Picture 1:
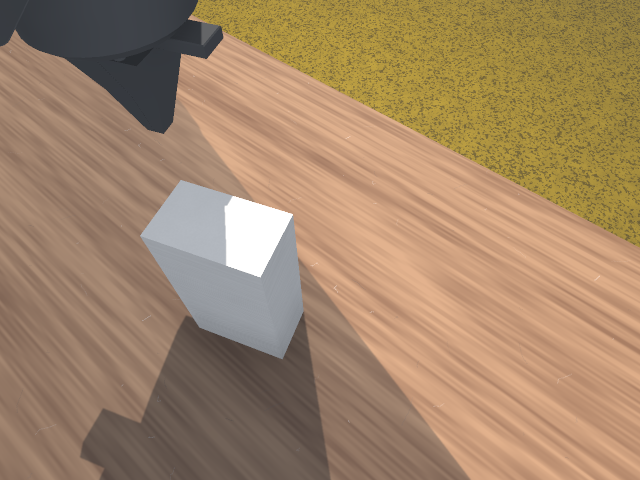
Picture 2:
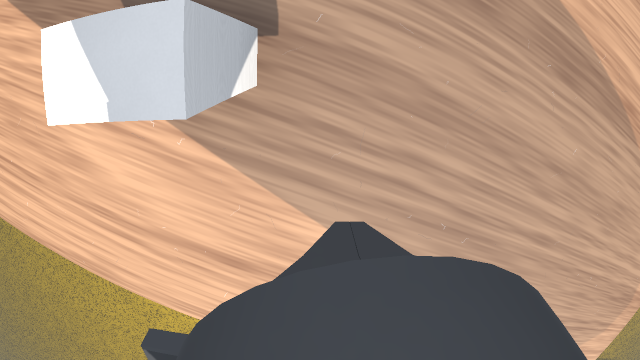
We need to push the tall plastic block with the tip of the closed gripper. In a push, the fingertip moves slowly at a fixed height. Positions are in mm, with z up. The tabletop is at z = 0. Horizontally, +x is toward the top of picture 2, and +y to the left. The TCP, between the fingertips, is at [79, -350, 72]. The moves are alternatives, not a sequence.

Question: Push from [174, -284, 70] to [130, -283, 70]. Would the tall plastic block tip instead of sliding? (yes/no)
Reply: yes

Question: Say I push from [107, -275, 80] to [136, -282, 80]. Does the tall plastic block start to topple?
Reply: Yes

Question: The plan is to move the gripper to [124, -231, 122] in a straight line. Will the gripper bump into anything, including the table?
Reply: No

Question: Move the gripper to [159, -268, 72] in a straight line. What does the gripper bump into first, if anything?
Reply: The tall plastic block

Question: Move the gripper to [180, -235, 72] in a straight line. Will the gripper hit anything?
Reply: Yes.

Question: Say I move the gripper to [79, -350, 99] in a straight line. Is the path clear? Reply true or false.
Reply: true

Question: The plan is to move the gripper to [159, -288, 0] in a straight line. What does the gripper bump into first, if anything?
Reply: The tall plastic block
